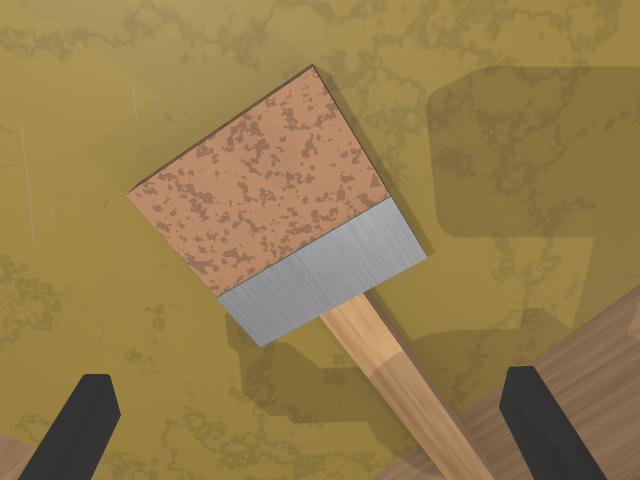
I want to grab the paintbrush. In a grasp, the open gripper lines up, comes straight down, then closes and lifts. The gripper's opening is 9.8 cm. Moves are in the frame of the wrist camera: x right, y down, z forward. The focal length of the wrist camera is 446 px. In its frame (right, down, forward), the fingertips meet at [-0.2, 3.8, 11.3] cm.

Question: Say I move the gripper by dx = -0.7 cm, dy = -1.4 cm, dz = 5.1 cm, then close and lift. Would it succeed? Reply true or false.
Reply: true

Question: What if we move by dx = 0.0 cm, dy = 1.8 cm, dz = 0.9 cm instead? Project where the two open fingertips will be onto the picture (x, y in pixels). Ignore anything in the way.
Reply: [131, 450] and [489, 442]
